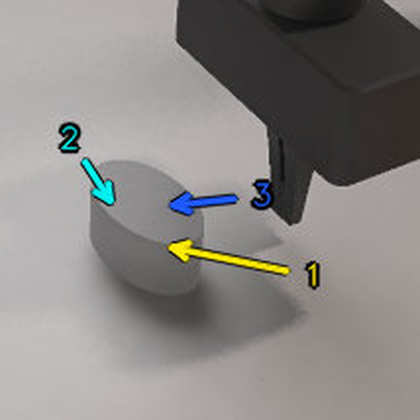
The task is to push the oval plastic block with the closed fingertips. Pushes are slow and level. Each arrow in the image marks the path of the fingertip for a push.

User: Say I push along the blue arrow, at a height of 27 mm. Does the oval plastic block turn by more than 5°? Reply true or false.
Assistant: false
